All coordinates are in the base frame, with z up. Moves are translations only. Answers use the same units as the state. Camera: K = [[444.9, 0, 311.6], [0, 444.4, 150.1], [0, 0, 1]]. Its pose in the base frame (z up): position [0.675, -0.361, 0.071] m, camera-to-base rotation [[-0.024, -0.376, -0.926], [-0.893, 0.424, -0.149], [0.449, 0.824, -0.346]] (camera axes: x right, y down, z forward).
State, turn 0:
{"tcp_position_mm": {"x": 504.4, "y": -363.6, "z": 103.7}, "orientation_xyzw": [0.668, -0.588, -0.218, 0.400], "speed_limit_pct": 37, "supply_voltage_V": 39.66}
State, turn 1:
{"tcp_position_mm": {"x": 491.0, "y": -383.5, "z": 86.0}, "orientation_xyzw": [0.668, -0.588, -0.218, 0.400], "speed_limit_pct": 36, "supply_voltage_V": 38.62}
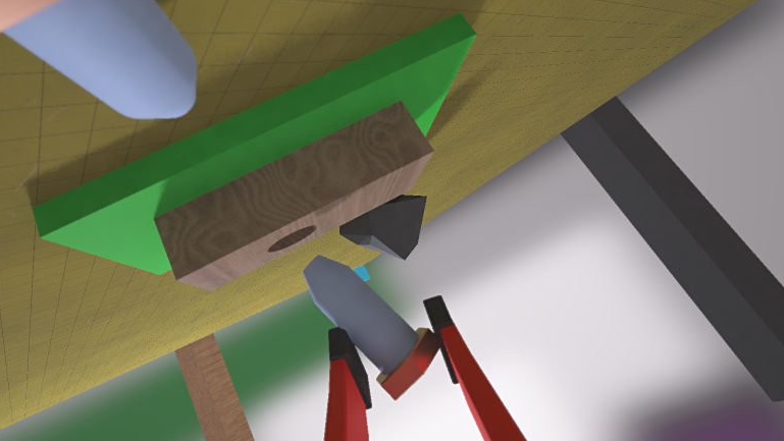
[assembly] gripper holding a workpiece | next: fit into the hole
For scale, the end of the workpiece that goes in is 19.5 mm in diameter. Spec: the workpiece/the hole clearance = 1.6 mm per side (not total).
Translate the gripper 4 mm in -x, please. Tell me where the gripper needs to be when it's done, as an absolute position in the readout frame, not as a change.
{"x": 487.0, "y": -383.5, "z": 86.0}
